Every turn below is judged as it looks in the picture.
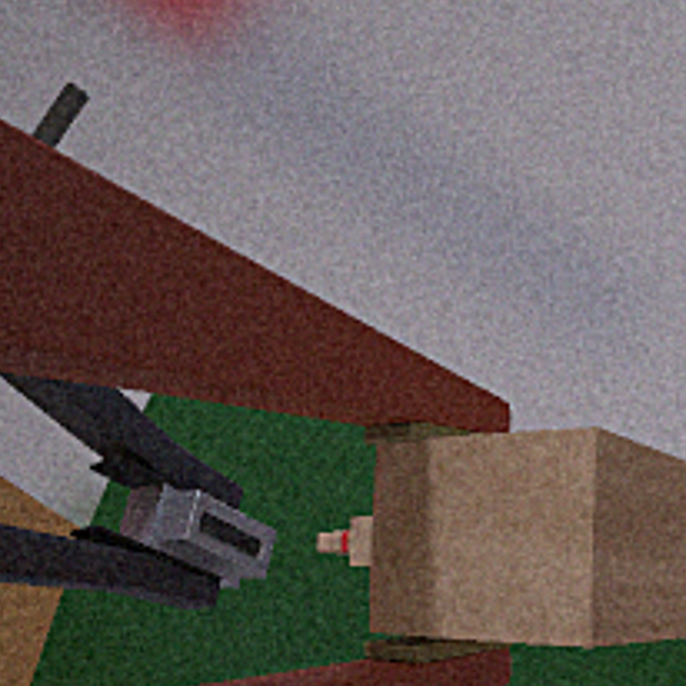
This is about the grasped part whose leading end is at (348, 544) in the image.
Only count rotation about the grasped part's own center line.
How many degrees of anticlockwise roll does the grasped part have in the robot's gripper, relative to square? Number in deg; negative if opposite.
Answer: -3
